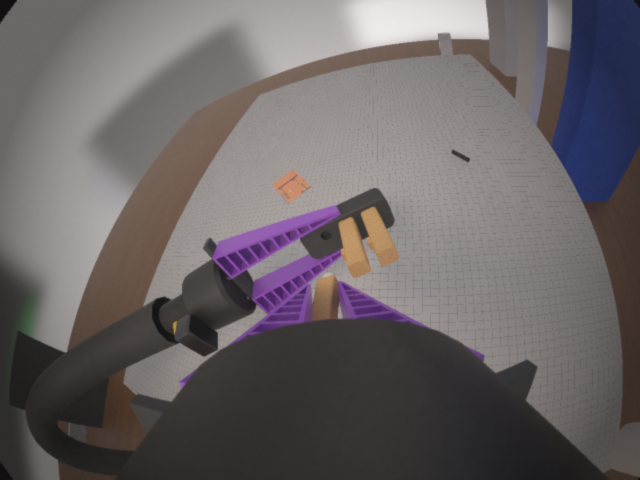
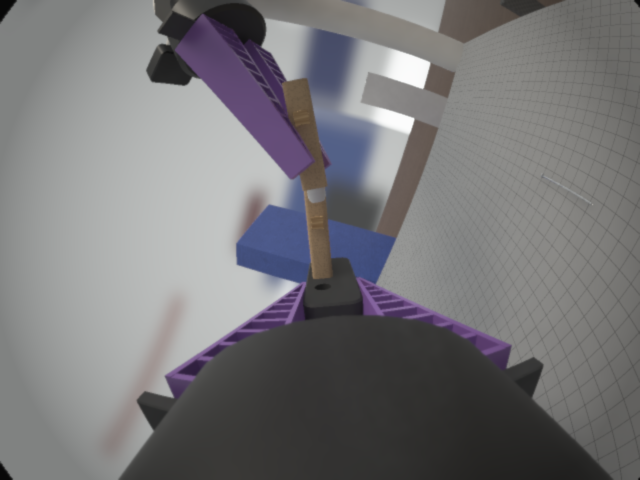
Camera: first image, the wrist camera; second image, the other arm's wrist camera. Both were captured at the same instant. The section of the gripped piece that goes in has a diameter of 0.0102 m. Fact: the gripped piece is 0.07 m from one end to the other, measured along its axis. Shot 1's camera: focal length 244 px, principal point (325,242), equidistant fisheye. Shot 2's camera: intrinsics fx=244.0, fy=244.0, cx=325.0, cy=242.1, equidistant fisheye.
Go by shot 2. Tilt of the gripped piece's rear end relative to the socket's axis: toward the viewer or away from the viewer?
Toward

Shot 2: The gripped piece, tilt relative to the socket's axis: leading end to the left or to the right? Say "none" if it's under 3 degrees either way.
Right

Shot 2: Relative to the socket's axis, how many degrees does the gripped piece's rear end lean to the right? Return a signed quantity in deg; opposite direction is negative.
-5

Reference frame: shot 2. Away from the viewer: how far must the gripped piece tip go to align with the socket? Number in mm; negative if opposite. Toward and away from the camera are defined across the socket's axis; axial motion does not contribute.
+2.1

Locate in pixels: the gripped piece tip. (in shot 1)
(329,276)

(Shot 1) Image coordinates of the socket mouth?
(326,235)

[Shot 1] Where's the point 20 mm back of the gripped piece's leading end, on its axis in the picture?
(327,294)

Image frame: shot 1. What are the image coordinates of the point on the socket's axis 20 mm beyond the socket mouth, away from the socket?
(327,247)

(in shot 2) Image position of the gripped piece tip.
(317,201)

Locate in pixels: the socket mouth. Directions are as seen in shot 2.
(322,286)

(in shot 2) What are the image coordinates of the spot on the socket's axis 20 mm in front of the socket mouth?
(319,256)

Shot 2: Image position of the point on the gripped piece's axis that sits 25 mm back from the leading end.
(309,158)

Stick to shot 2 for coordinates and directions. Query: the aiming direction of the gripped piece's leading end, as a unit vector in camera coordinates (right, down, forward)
[0.18, 0.92, 0.35]

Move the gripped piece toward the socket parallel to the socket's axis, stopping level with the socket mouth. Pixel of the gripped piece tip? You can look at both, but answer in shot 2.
(326,287)

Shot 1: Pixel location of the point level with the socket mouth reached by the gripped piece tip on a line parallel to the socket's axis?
(325,237)

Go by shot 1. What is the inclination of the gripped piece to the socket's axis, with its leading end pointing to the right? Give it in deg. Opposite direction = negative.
+9

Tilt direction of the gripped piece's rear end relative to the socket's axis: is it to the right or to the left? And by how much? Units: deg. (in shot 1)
9 degrees left

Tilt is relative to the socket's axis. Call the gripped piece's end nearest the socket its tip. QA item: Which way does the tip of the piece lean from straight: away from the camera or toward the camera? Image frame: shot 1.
The tip leans 2° away from the camera.

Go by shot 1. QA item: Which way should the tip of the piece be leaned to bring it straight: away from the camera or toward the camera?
The tip should be leaned 2° toward the camera.

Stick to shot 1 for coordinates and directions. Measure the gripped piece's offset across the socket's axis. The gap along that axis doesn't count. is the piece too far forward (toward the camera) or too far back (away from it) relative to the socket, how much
too far back, 2.7 mm

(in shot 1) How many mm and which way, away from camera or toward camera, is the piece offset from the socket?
2.7 mm away from the camera.
